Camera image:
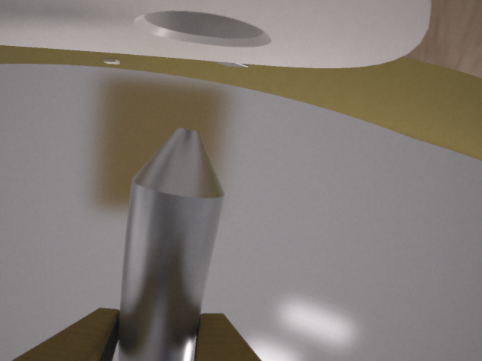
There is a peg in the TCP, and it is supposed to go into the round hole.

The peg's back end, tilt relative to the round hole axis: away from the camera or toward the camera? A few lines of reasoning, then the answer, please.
If it were straight, the peg would be seen about 95° from end-on
It's seen about 90° from end-on
Its back end leans 95 - 90 = 5° toward the camera, so its leading end points away from the camera
Answer: toward
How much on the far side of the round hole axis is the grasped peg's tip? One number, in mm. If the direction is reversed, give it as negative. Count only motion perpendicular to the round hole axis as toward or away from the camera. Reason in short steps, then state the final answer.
Leading end at (188, 129), round hole at (202, 31)
Gap along the axis ≈ 24.4 mm
Pushed straight in, it lands at (202, 34)
Its miss has a component of 3.4 px away from the camera
Scale that way ≈ 0.89 px/mm
Offset = 3.4 / 0.89 = 3.8 mm
Answer: 3.8
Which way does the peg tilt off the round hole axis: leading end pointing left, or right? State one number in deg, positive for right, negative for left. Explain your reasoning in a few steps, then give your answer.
Leading end at (188, 129)
50 mm back along its center line: (161, 302)
If it were straight, that would be at (169, 295)
The difference has a component of 8.0 px left
At about 3.3 px/mm, that's 8.0 / 3.3 = 2.4 mm
Its back end leans asin(2.4 / 50) = 3° that way, so its leading end points right
Answer: 3
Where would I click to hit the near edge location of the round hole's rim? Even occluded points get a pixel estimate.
(205, 15)
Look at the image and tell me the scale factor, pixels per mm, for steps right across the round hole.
4.3
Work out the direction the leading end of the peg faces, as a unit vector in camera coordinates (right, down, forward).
[0.18, -0.95, -0.25]
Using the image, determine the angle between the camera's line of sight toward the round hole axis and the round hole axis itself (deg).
77 degrees
